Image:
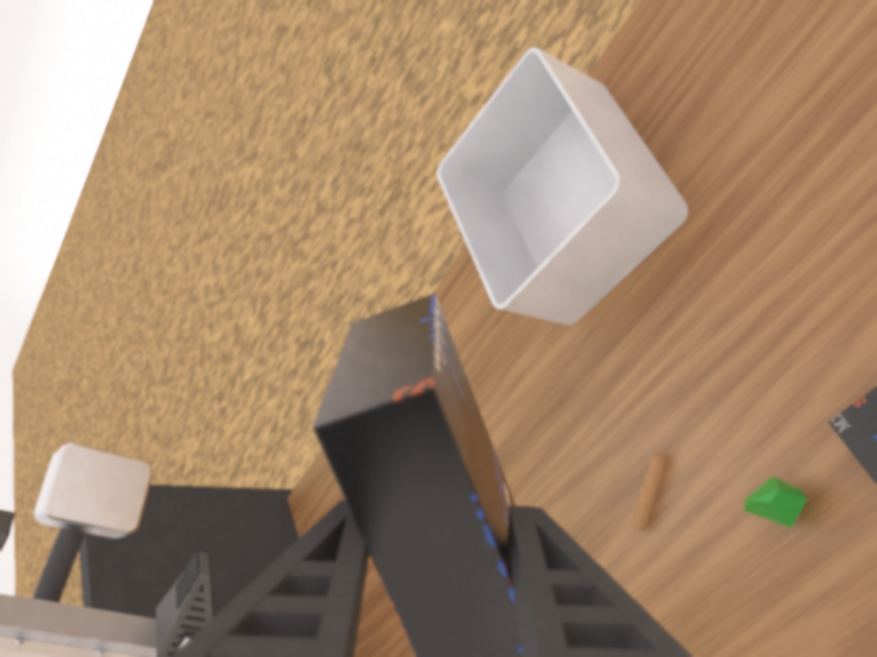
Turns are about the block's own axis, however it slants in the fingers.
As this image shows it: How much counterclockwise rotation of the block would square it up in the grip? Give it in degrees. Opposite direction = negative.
-23
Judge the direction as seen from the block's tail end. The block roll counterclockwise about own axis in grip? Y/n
yes
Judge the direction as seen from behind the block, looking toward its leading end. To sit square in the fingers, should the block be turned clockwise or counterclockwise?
clockwise
